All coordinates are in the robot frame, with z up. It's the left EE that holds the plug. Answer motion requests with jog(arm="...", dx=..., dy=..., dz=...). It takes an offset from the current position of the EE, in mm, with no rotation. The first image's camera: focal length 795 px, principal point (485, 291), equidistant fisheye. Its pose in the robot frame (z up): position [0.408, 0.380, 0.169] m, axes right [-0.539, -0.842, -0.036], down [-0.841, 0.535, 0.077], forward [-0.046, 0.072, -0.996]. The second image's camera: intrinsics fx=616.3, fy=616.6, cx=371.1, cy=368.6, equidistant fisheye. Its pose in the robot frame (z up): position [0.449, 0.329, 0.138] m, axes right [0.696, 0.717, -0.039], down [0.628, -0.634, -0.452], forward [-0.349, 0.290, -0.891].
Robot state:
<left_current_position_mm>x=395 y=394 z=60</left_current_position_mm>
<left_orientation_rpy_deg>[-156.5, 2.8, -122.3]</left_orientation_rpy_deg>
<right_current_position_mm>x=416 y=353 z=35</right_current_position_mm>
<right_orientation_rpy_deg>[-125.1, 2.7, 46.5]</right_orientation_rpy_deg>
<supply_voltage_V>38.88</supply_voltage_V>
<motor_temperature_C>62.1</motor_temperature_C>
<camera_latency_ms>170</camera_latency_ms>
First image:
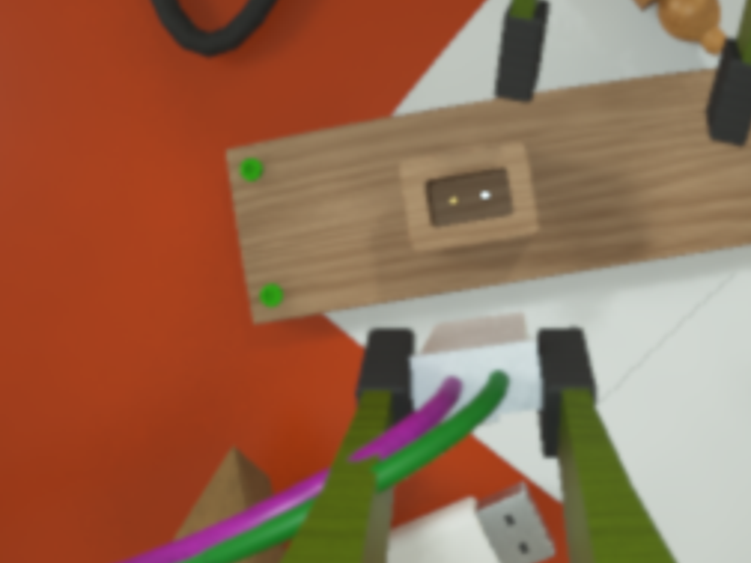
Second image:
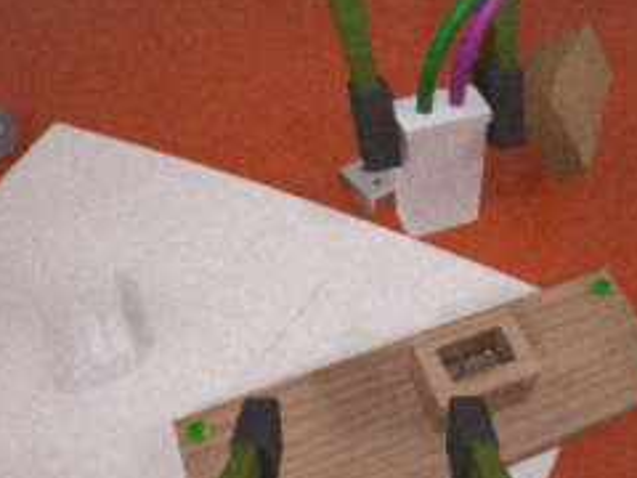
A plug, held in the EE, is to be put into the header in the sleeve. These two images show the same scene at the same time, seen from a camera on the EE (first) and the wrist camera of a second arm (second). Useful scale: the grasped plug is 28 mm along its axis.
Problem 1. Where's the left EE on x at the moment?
395

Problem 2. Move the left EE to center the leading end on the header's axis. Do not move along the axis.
jog(arm="left", dx=22, dy=-10, dz=0)

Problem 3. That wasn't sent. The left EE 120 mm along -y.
jog(arm="left", dx=0, dy=-120, dz=0)
